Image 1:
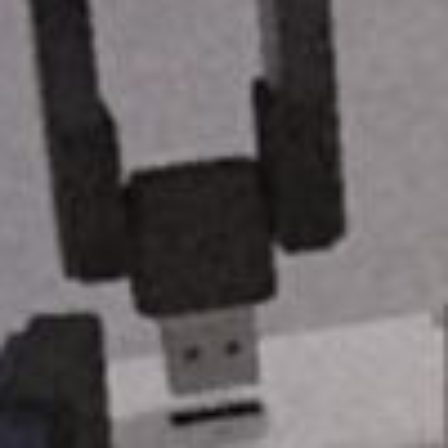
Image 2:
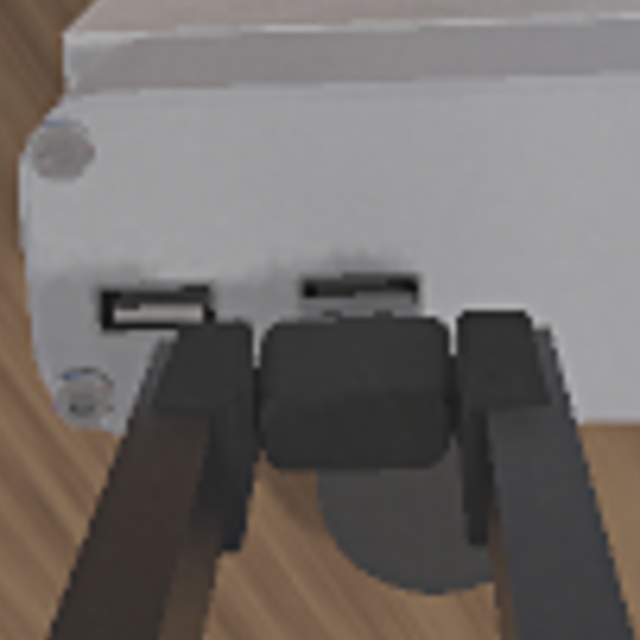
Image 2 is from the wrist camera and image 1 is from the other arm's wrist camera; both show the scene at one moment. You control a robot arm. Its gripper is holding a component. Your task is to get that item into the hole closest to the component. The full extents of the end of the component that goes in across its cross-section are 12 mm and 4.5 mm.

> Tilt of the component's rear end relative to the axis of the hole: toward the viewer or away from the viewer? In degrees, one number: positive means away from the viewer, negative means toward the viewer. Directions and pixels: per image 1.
0
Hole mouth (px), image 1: (216, 414)
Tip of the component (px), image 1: (213, 384)
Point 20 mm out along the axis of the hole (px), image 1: (202, 273)
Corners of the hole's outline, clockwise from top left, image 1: (167, 414), (258, 399), (265, 414), (173, 429)
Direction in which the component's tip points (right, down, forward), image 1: [0.08, 0.94, 0.34]
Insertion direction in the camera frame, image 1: [0.08, 0.94, 0.34]
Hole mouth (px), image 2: (359, 302)
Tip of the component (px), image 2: (359, 315)
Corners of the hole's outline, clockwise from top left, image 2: (300, 282), (417, 279), (418, 322), (302, 325)
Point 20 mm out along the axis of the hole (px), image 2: (356, 371)
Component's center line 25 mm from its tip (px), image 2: (355, 410)
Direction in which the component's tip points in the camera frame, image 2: [0.02, -0.29, 0.96]
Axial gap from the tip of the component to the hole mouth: 4.3 mm
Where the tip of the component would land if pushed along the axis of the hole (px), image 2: (359, 302)
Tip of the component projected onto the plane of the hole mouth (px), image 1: (216, 414)
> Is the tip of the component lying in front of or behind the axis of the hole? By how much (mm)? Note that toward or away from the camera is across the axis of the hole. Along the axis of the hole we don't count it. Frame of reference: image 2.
In front, 0.1 mm
